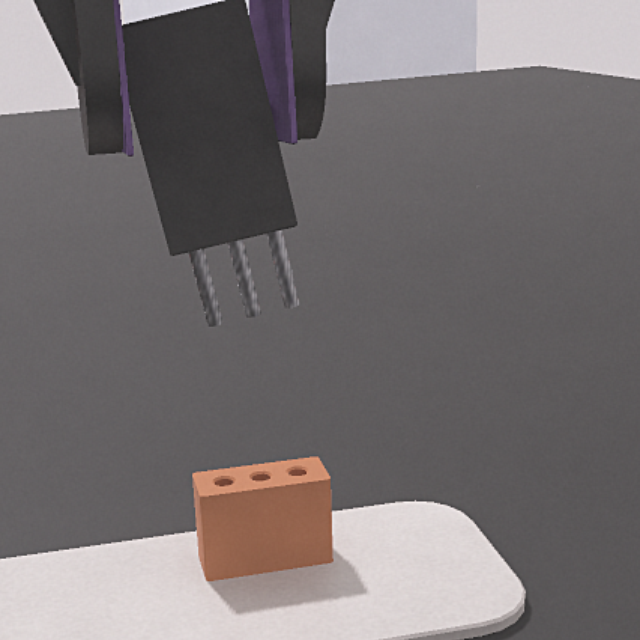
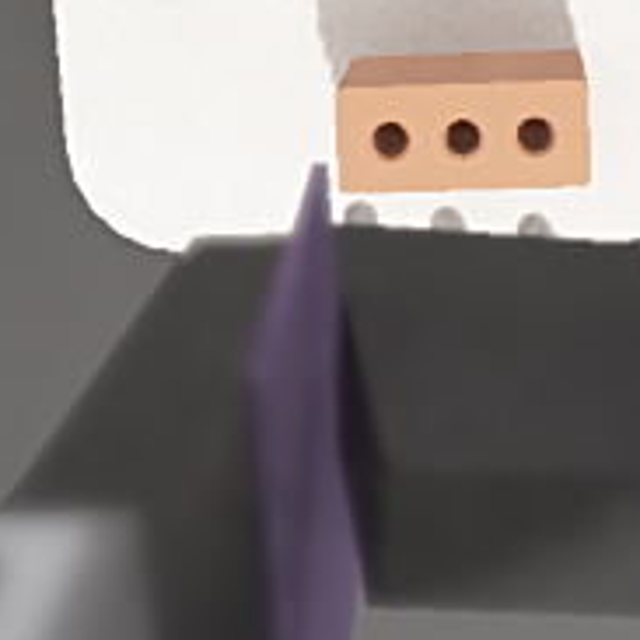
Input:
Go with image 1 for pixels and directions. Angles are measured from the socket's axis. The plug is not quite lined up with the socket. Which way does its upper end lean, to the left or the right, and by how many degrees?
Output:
To the left, 11°
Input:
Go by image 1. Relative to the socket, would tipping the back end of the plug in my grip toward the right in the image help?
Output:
Yes
